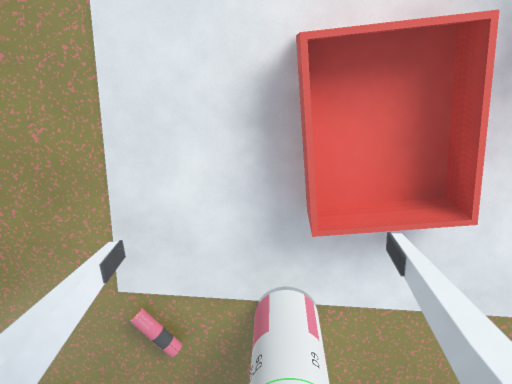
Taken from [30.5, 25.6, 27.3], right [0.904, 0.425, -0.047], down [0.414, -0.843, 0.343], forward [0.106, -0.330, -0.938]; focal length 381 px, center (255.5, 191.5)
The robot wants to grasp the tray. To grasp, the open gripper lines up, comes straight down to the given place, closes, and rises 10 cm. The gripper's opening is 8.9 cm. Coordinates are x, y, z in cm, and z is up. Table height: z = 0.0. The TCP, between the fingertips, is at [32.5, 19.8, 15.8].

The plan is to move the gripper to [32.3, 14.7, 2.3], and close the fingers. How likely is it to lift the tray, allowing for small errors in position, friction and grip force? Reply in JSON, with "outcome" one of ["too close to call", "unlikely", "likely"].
{"outcome": "unlikely"}
